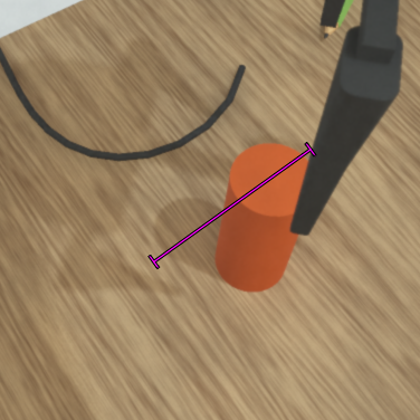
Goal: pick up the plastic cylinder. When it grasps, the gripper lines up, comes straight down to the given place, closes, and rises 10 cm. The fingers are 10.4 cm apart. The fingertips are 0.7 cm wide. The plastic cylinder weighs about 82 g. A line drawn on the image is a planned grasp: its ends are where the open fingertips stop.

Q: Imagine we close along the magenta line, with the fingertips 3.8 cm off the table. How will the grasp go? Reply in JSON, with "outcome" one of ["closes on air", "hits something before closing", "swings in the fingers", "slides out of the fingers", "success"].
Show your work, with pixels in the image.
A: Open fingertips: (153, 261) and (310, 149)
Way in: clear.
The fingers overlap it by 4.2 cm from their tips.
They meet a corner or a slope.
That's too steep for friction to hold.
Answer: {"outcome": "slides out of the fingers"}
